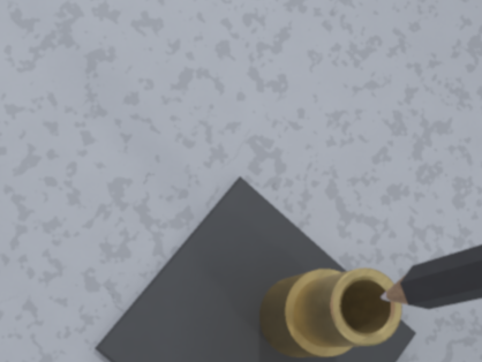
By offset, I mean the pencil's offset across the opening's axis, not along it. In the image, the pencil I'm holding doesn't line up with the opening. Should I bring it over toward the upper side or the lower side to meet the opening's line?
lower

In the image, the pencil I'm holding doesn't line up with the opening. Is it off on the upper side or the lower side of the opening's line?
upper

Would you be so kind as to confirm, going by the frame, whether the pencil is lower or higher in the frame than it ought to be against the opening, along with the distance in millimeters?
Higher, 1 mm

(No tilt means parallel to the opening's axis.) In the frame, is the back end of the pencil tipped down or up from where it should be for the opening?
up

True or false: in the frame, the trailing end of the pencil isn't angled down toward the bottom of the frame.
True

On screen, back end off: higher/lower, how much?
Higher, 2°

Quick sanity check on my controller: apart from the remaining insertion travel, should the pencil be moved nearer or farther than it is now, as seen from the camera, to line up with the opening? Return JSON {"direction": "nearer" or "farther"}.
{"direction": "nearer"}

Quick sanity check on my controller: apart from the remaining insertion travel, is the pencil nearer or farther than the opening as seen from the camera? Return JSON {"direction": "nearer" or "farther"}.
{"direction": "farther"}

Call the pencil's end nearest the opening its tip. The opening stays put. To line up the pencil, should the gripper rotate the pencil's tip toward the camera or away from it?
Rotate the tip 3° away from the camera.

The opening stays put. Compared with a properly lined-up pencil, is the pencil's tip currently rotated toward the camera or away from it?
The tip is rotated 3° toward the camera.
